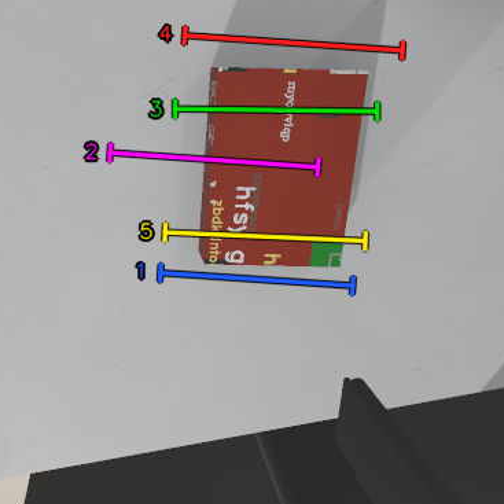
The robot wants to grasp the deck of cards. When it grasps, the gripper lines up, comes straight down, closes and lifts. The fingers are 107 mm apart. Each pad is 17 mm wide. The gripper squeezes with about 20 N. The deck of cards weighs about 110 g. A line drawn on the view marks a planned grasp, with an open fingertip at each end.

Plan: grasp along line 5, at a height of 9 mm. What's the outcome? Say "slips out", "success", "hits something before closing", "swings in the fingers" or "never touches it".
success
